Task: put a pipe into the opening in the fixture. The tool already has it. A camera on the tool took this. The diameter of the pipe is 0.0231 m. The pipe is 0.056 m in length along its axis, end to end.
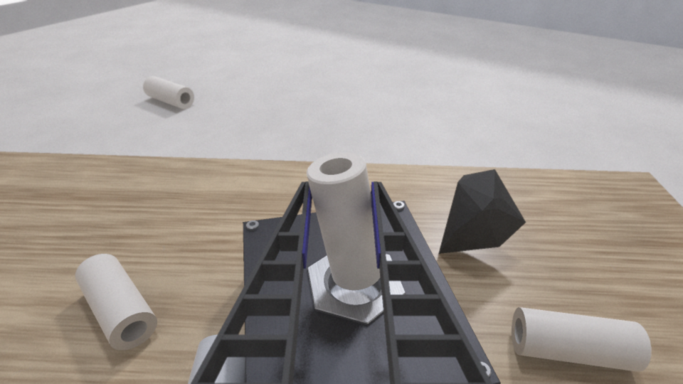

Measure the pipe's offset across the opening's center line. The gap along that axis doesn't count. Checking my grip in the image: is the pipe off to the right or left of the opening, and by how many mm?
Right, 0.8 mm
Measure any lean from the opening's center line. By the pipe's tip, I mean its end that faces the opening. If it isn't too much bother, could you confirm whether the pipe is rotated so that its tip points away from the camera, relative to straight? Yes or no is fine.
No
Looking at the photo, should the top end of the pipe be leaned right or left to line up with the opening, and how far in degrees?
Right, 10°
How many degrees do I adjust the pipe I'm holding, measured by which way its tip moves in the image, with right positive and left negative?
-10°
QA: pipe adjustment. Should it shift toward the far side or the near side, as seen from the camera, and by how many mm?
Far side, 2.6 mm
